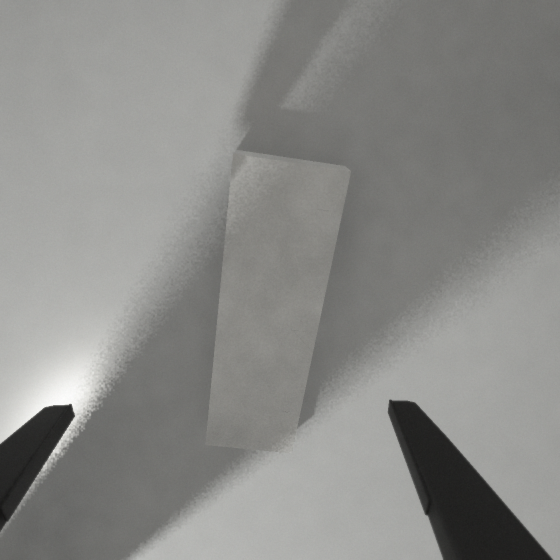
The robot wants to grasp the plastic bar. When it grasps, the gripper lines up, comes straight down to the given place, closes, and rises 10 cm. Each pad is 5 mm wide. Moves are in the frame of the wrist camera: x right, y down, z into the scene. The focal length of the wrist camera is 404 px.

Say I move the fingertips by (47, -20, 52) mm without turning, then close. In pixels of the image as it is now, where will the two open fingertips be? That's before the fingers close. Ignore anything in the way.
(247, 321) and (466, 319)

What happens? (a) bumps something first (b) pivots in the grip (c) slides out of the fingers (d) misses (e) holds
a
